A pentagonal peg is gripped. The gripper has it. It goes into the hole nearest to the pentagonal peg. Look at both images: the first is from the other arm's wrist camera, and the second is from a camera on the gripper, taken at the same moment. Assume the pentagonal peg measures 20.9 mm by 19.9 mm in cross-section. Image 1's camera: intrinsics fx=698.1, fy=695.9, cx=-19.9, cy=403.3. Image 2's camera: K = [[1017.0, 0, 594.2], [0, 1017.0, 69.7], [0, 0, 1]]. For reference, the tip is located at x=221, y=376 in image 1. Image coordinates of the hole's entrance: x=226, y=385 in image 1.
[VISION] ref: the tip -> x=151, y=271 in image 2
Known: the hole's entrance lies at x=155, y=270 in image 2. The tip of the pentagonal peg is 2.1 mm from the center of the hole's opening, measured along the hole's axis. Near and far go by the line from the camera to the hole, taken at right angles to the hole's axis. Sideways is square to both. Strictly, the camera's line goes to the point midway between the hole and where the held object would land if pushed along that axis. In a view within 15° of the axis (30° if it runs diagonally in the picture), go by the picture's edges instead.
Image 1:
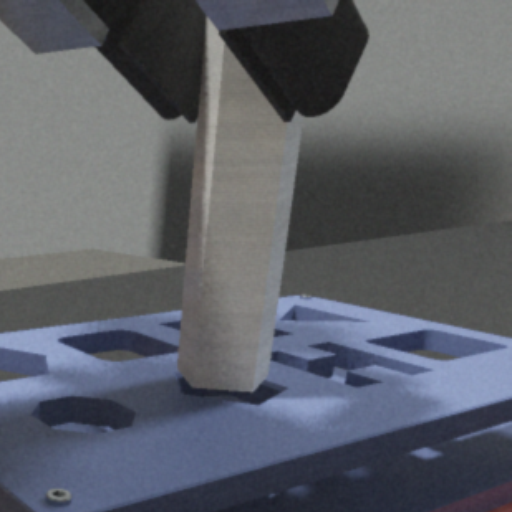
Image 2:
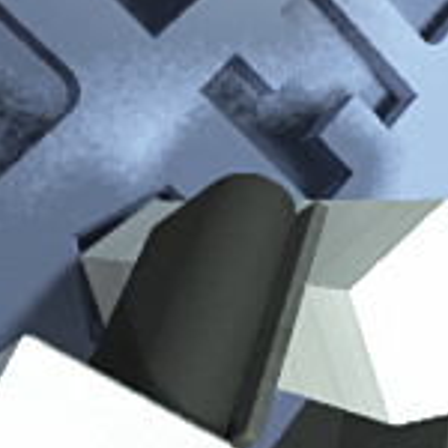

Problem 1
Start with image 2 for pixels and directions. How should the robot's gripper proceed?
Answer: Tilt the pentagonal peg's back end 3° toward the top of the picture, pivoting on its tip. Roll it 9° clockwise, as seen from its back end. Move the pentagonal peg 1.4 mm to the far side. Then slide it straight in.
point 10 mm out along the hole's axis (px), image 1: x=232, y=344
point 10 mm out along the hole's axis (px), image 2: x=179, y=269
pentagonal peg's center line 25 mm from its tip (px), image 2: x=210, y=280
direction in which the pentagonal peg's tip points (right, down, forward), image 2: [-0.66, 0.10, 0.75]
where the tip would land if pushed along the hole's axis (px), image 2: x=147, y=271
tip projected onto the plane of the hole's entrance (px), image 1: x=220, y=384
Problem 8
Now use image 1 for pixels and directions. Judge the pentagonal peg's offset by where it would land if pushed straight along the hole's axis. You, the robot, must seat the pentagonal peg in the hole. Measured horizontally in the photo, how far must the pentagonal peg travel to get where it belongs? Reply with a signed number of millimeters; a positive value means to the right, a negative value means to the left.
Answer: +1.4 mm
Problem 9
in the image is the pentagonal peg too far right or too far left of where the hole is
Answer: too far left
